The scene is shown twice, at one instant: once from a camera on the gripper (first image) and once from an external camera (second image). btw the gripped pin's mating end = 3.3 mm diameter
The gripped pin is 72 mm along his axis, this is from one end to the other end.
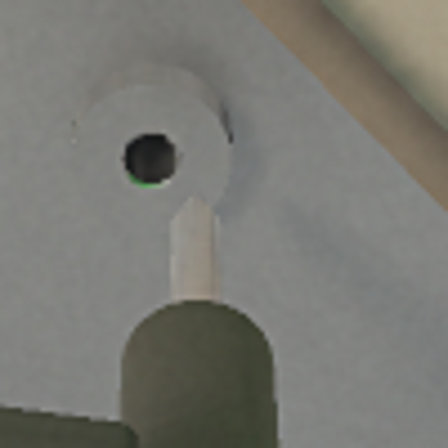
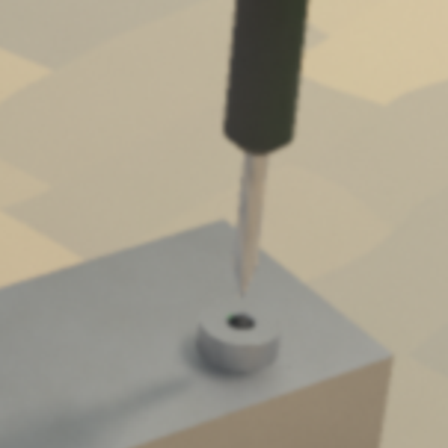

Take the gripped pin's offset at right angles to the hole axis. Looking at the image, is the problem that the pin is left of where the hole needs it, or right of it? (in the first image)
It's right of it.
